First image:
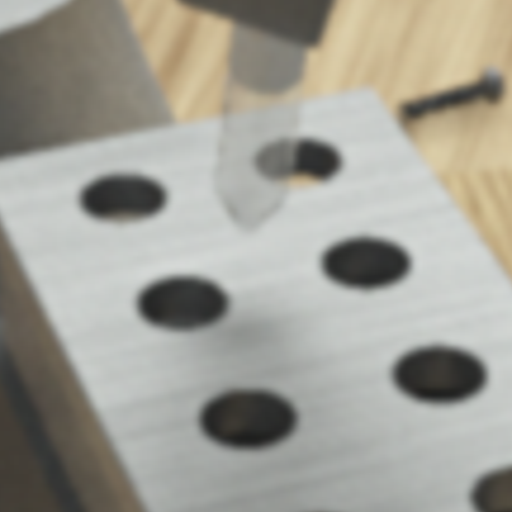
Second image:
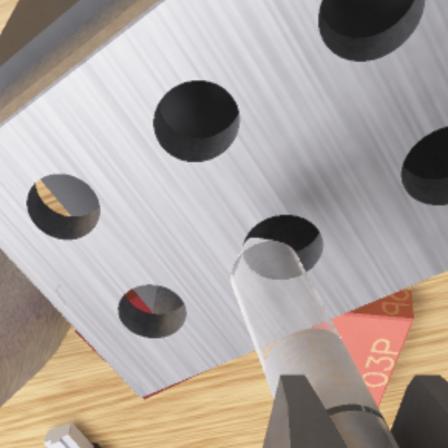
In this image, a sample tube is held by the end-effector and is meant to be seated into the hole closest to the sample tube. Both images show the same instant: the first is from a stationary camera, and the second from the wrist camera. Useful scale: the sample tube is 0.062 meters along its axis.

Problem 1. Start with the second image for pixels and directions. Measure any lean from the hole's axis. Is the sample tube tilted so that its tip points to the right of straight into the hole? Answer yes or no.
no
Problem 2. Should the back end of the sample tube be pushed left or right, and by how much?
Left, 14°
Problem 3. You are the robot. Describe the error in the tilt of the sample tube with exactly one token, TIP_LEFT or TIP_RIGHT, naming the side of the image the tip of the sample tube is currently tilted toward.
TIP_LEFT
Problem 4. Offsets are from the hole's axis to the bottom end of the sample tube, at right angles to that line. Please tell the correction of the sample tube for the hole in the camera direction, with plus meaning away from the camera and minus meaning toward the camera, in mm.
+7 mm
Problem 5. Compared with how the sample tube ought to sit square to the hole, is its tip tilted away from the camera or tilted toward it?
Away from the camera
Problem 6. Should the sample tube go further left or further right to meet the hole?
right
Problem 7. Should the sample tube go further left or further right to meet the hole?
right
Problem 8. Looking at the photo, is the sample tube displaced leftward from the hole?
Yes
